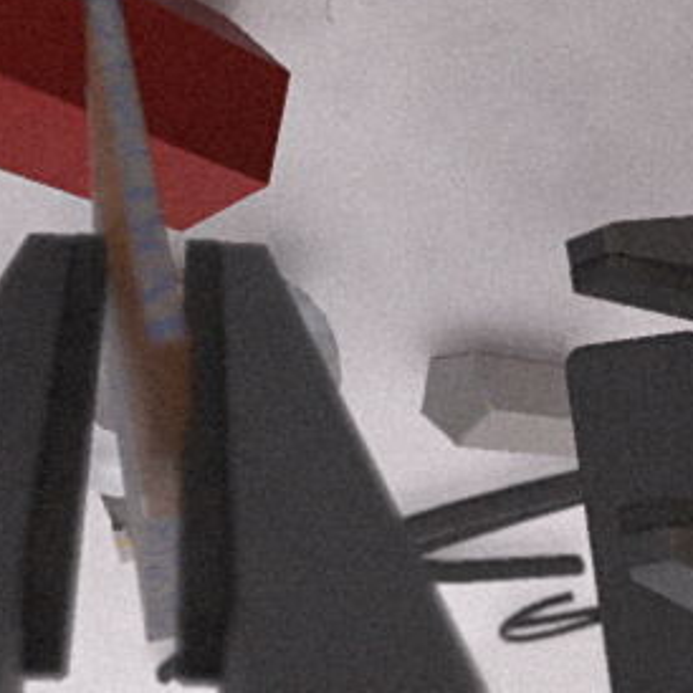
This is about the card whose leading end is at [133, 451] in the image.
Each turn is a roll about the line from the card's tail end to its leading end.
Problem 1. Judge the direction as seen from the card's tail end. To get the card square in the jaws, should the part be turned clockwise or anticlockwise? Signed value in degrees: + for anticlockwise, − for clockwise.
-12
